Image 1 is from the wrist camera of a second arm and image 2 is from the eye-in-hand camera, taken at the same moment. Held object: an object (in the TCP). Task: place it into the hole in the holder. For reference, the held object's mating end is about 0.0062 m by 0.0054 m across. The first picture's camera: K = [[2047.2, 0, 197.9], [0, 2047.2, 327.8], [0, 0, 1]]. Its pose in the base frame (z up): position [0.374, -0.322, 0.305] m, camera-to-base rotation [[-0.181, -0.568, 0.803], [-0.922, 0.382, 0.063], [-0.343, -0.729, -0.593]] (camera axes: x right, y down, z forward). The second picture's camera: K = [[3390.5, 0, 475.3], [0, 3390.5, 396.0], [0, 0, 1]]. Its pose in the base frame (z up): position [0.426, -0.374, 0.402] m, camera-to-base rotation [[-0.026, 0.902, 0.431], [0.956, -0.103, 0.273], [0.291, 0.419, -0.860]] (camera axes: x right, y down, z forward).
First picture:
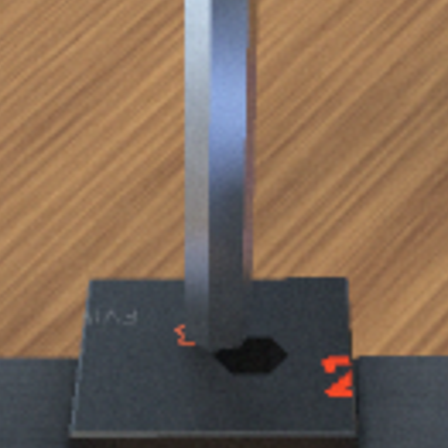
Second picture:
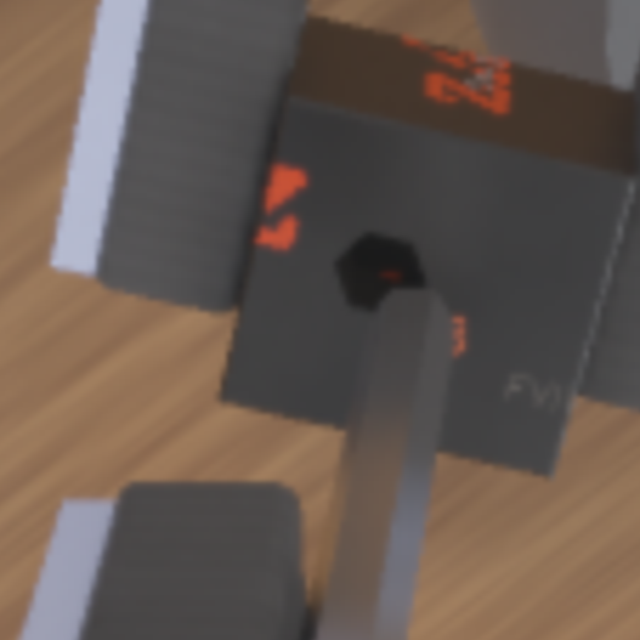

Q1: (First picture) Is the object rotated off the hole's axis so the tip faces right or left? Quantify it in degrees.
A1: Left, 2°

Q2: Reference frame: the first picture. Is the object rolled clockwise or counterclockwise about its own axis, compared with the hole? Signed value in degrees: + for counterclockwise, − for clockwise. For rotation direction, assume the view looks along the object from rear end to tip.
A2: 14

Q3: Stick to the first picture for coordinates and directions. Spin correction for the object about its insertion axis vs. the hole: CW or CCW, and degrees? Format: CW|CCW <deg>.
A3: CW 14

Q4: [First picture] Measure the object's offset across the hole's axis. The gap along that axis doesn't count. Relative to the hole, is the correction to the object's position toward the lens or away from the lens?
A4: Toward the lens

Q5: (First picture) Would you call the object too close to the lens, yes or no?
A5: No

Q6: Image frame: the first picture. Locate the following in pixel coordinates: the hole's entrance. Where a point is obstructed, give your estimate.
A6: (251,355)

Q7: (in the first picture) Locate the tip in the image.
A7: (218,334)

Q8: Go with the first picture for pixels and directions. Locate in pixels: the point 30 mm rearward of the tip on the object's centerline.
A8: (220,48)

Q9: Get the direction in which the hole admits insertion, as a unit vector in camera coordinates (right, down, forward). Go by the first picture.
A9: [0.02, 0.81, 0.58]

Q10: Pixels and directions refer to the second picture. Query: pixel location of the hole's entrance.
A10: (380,274)

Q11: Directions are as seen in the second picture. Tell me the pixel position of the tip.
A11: (413,322)

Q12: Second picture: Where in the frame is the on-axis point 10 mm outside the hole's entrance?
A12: (371,333)

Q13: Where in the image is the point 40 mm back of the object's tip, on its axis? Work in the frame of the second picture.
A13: (365,572)

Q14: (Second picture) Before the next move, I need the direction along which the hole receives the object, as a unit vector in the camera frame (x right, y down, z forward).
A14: [0.04, -0.43, 0.90]

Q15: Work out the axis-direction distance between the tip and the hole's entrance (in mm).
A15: 0.3 mm

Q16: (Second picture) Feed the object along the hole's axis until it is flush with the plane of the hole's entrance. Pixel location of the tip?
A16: (413,320)

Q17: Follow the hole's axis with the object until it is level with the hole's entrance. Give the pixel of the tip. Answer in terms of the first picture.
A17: (218,336)

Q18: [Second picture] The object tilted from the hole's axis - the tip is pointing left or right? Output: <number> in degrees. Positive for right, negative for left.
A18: 1
